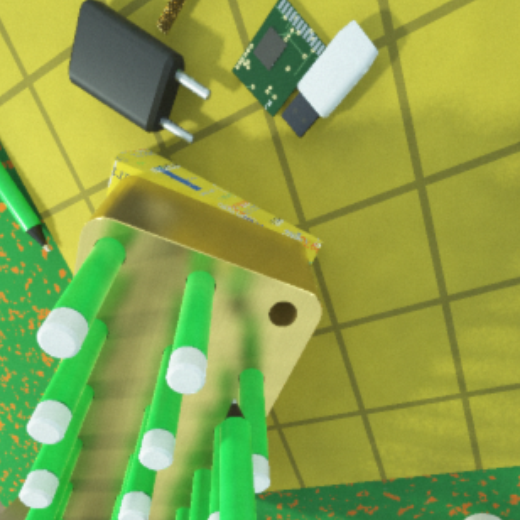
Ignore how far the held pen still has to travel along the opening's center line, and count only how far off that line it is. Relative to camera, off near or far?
Far

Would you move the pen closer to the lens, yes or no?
Yes

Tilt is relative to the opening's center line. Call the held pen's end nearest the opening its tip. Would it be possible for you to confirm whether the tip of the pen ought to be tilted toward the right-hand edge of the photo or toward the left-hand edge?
It ought to be tilted toward the right-hand edge.

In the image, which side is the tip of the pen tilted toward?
Left

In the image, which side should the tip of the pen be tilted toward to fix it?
Right

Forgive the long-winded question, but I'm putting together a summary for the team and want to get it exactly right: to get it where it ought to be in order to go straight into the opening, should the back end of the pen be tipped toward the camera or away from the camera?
Toward

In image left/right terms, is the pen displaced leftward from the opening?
Yes

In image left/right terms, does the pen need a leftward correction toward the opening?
No
